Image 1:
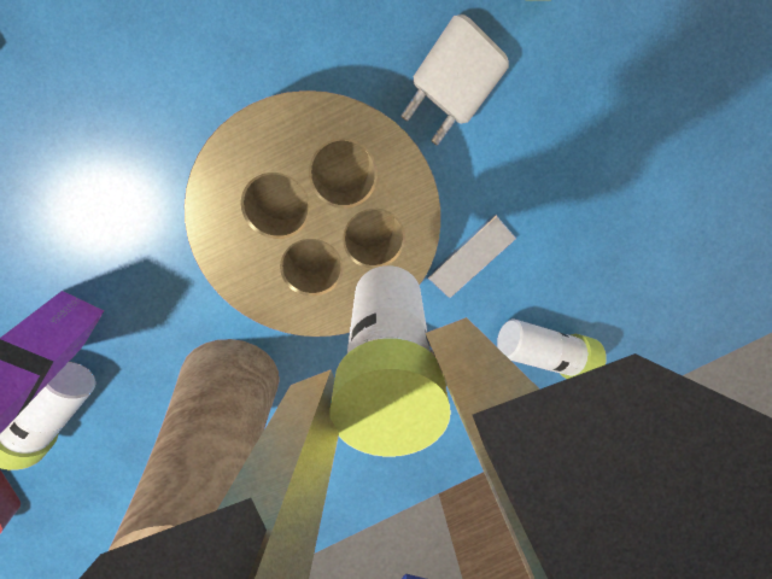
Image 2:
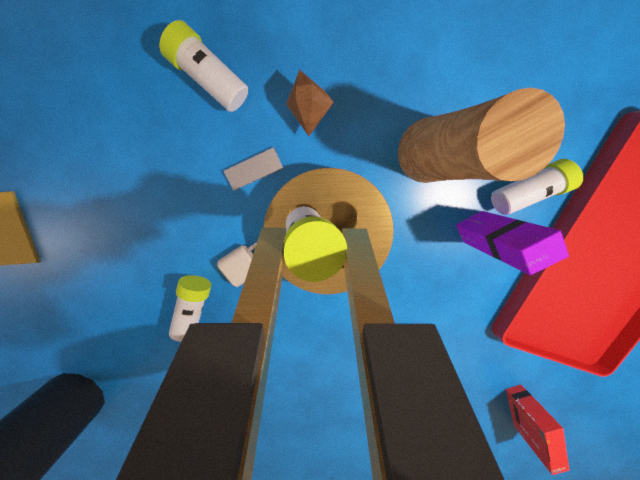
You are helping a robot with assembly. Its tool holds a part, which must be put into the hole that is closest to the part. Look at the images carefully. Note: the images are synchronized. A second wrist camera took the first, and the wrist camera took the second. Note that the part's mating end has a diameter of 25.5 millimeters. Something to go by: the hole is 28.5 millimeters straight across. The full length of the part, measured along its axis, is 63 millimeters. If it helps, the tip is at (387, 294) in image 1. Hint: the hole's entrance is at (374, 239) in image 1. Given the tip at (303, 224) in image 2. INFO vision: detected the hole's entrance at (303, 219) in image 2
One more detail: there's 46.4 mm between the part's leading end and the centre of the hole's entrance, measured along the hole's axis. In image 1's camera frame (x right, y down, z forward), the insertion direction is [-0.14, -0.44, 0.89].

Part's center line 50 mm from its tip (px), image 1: (389, 381)
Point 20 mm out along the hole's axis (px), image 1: (379, 254)
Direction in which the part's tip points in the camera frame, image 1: [0.00, -0.48, 0.88]
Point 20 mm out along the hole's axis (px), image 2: (302, 224)
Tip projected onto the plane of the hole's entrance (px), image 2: (305, 213)
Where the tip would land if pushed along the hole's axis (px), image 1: (374, 251)
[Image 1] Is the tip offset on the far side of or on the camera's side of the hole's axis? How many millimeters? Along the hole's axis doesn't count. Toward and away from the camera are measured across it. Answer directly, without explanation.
Far side, 6.1 mm
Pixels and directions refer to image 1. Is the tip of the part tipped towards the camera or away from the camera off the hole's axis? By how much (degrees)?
0°
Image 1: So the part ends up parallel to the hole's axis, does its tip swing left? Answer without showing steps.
Yes
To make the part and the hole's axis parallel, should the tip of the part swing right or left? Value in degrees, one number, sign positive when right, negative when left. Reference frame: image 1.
-8
